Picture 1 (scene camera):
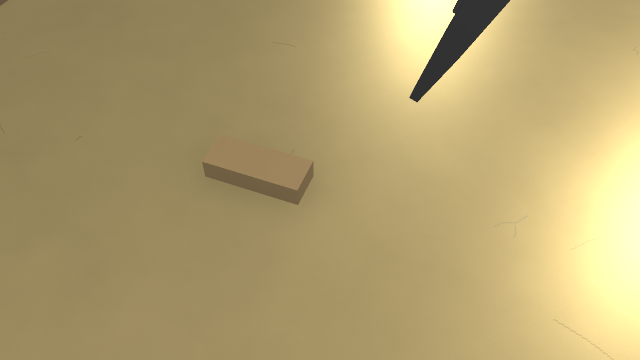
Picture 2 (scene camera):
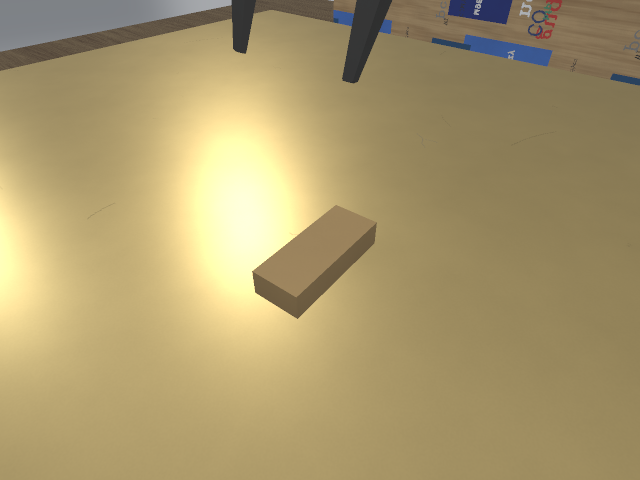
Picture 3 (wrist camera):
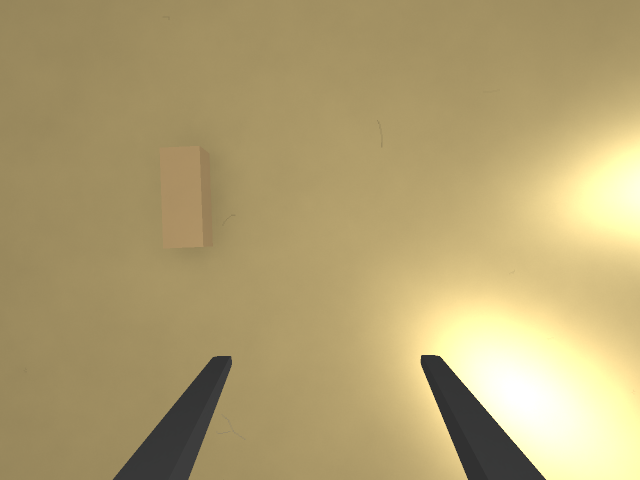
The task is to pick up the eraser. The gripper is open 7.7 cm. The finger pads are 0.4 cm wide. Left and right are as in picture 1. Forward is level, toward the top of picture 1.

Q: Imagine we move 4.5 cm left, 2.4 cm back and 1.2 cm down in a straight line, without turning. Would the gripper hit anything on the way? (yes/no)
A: no
